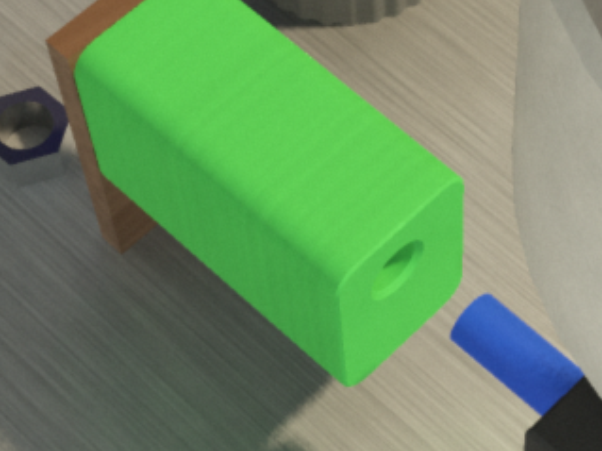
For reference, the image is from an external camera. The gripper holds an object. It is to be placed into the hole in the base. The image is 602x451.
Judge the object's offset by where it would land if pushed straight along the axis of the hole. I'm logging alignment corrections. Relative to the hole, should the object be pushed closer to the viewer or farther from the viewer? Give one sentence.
It should be pushed closer to the viewer.

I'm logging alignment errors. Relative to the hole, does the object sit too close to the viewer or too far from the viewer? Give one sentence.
It sits too far from the viewer.

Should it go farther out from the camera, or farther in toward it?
Farther in toward the camera, 9 mm.
